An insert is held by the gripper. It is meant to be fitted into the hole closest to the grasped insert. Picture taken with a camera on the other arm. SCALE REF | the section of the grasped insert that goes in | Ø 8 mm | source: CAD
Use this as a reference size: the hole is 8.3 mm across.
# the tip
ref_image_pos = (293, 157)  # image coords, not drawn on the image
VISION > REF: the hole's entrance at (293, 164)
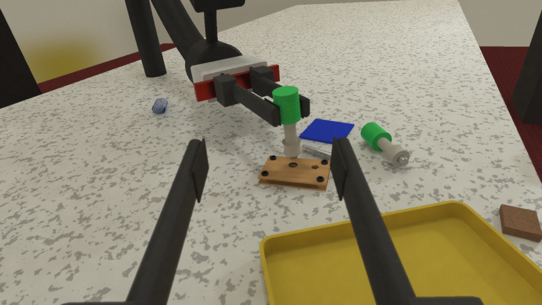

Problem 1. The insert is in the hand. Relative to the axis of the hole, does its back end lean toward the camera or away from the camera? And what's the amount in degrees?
toward, 2 degrees
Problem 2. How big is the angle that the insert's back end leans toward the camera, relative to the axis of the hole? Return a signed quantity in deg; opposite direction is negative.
2
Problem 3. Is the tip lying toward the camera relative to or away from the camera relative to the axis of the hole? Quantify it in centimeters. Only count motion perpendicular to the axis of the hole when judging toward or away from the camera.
toward, 0.13 cm
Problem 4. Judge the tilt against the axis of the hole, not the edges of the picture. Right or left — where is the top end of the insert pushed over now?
It is pushed over to the left.
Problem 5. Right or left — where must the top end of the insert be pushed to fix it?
It must be pushed to the right.
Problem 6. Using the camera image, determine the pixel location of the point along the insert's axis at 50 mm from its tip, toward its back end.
(287, 107)
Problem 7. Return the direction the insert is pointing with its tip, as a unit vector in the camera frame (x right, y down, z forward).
[0.14, 0.83, 0.53]
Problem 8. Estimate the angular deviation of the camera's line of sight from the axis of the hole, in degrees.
57 degrees
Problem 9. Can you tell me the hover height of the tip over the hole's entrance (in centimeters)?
0.96 cm
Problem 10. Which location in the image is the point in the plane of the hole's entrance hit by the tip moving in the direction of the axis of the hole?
(293, 165)
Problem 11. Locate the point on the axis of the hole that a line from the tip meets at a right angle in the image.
(292, 156)
